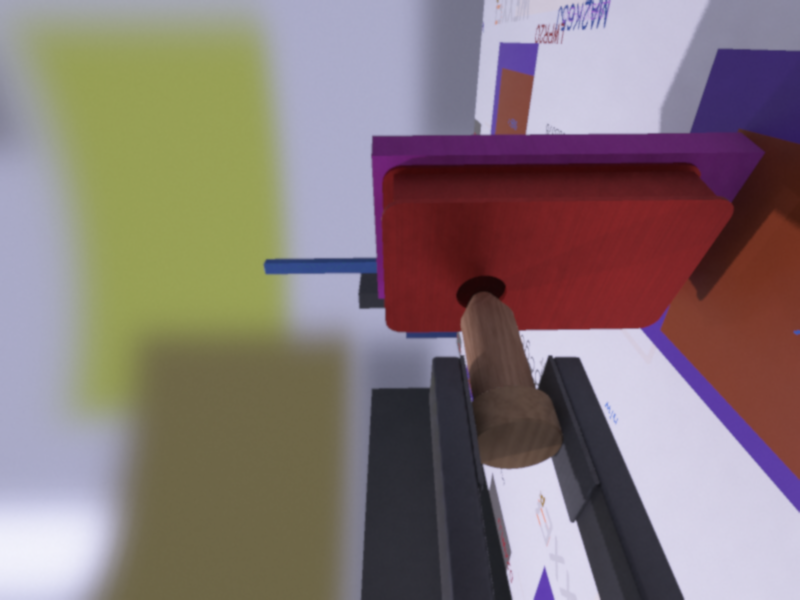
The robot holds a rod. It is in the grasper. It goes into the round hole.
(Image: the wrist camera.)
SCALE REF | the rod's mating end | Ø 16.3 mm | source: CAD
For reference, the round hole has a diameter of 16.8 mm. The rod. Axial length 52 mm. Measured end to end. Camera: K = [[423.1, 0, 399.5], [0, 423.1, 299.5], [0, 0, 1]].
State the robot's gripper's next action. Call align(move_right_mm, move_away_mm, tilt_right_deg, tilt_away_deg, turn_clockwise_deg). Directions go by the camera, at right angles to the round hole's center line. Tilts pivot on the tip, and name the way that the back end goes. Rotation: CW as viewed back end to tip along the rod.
align(0.1, 0.0, -1, 7, 0)

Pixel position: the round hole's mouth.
[481, 293]

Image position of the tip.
[482, 300]

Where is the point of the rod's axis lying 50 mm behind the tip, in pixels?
[514, 438]

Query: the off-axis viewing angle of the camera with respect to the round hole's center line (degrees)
48 degrees

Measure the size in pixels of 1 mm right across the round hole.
3.1

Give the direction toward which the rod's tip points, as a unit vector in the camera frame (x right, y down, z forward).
[0.00, -0.64, 0.77]

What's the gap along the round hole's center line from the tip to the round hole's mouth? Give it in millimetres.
3.2 mm

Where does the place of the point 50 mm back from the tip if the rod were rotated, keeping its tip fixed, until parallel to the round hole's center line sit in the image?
[513, 450]

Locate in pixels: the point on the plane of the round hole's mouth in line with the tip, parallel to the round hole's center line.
[481, 293]
